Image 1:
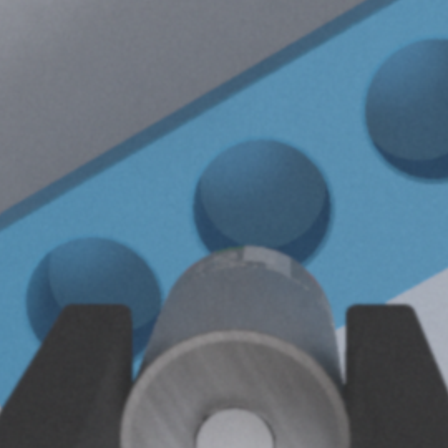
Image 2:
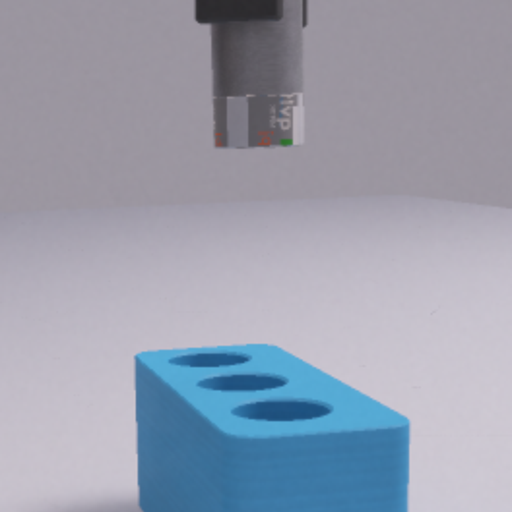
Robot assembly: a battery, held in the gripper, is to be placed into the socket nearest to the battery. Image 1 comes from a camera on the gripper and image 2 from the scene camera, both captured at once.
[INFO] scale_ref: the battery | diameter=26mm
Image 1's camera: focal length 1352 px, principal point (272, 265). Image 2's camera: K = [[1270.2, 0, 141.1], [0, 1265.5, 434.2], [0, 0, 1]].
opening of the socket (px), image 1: (261, 209)
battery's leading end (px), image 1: (246, 331)
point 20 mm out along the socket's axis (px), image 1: (260, 227)
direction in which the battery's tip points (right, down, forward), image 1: [0.01, -0.20, 0.98]
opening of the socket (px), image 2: (241, 381)
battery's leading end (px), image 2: (258, 146)
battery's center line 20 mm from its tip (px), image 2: (257, 75)
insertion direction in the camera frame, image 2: [0.03, 0.97, 0.25]
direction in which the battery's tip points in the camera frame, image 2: [0.04, 0.97, 0.25]
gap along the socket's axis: 7.01 cm
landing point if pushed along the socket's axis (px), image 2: (260, 383)
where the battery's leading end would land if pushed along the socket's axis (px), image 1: (253, 240)
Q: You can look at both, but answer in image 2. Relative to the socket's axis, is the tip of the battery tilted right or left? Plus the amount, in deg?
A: 1° right
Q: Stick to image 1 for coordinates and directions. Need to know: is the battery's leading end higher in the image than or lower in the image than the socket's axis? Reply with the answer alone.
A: lower
